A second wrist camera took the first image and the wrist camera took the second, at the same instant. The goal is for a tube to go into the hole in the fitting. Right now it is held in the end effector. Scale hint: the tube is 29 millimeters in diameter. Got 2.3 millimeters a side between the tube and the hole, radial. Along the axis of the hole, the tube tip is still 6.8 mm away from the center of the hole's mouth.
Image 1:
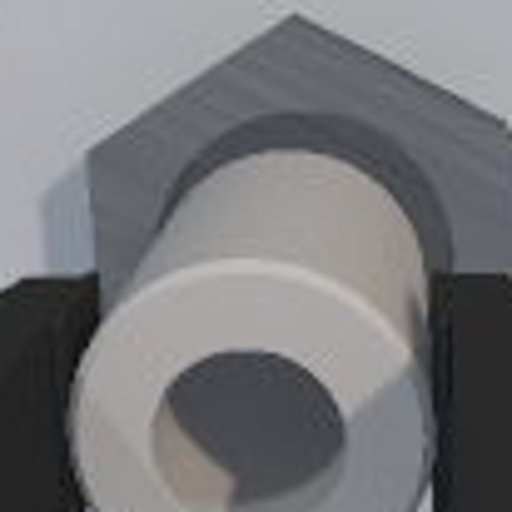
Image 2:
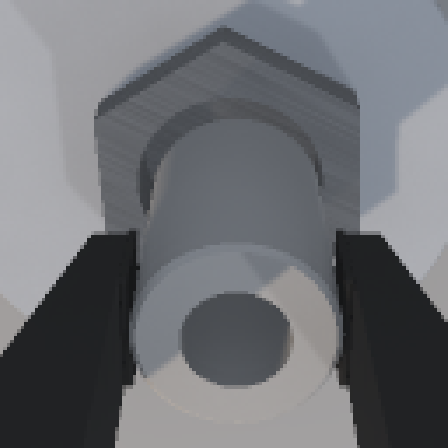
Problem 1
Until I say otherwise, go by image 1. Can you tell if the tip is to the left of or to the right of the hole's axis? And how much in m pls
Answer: 0.0011 m left
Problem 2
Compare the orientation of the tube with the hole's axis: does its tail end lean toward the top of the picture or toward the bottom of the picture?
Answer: Down
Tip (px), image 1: (289,283)
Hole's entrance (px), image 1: (303,260)
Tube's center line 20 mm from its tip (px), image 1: (274,339)
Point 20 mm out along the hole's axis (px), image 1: (290,301)
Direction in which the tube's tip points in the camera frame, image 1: [0.00, -0.34, 0.94]
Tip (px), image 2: (236,196)
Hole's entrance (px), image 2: (230,184)
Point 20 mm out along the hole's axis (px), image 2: (230,239)
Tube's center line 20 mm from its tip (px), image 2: (236,249)
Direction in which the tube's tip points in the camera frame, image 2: [0.00, -0.32, 0.95]
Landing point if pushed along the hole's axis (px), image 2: (236,178)
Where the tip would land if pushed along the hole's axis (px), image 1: (293,270)
